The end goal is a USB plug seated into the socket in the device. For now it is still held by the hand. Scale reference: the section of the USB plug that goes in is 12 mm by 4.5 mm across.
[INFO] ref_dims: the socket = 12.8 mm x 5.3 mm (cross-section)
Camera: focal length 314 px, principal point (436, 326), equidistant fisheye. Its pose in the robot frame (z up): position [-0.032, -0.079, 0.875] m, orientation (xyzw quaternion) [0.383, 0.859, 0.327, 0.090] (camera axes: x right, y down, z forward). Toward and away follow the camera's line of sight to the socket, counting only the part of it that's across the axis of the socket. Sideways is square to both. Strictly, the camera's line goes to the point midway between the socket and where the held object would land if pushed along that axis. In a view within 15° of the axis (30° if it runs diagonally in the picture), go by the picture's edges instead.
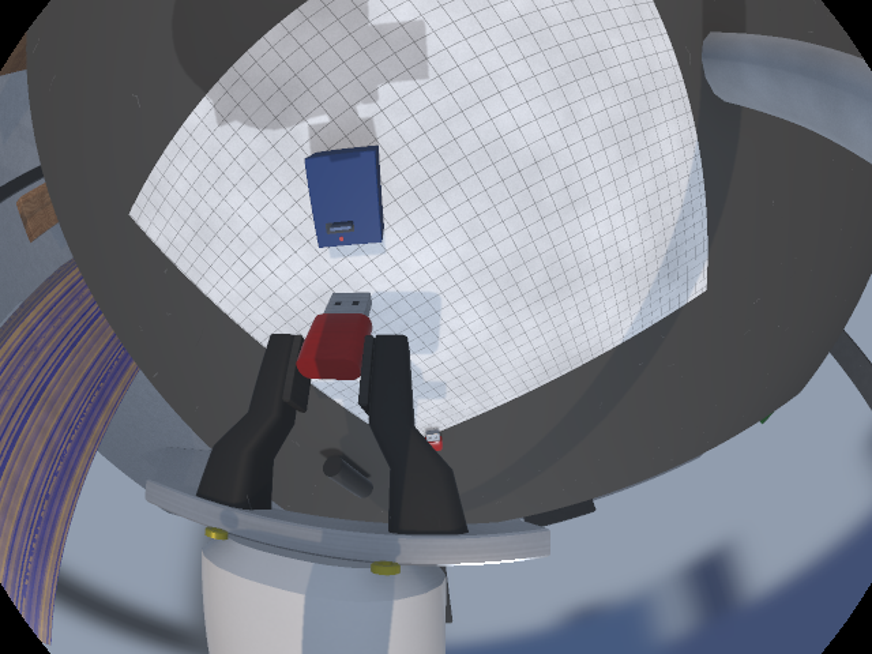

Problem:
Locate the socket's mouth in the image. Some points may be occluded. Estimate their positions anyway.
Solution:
(339, 227)
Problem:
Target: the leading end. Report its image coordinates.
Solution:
(352, 298)
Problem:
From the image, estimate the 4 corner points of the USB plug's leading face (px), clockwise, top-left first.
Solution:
(332, 292), (370, 291), (372, 304), (335, 304)
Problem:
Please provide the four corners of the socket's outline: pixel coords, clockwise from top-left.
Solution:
(325, 223), (353, 220), (354, 231), (326, 234)
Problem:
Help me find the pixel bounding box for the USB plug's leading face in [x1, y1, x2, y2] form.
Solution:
[332, 291, 372, 304]
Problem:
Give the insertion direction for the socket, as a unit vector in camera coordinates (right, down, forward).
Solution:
[-0.10, -0.63, 0.77]
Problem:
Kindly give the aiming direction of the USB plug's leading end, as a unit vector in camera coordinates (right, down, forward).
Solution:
[0.00, -0.64, 0.77]
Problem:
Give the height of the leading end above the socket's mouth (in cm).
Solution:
5.15
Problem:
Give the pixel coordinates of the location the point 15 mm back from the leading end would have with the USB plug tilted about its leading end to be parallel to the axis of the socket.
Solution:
(345, 330)
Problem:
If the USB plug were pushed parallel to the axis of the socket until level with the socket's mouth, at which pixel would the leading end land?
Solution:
(367, 233)
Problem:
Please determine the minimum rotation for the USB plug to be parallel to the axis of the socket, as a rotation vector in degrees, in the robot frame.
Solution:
[-4, -4, 0]
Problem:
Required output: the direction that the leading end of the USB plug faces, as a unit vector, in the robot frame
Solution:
[-0.07, 0.07, -1.00]
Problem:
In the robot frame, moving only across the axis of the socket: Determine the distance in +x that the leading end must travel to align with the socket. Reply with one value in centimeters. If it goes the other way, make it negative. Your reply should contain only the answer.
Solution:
0.52
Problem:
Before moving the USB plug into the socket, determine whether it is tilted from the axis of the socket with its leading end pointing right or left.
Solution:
Right
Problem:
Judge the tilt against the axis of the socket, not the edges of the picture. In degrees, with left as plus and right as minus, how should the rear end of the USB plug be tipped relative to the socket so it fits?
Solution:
-5°
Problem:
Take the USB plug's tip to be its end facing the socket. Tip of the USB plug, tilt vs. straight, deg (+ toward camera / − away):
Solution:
3°
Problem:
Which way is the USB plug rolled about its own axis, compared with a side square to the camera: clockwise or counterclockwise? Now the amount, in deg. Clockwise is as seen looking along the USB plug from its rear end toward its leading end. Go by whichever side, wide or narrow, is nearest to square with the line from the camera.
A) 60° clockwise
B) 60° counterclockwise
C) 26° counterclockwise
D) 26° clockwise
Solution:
C
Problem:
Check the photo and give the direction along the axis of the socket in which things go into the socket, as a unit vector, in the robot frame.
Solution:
[0.00, 0.00, -1.00]
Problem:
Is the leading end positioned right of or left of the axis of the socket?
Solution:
Right
